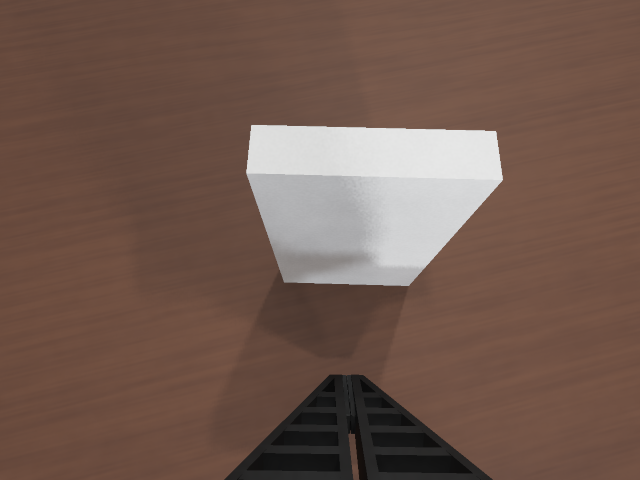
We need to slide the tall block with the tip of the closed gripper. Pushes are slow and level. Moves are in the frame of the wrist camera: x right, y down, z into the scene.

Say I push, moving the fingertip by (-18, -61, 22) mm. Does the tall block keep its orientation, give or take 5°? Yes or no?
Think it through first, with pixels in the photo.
The push goes from (346, 382) to (301, 225).
In the photo, it goes mostly up.
The center of mass is at (355, 231). Projected to the push's height, it's at (348, 262).
The push's line passes left of the center of mass.
Pushing up, left of the center of mass, turns it clockwise.
Answer: No

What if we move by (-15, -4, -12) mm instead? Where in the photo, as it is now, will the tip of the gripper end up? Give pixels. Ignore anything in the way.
(306, 385)
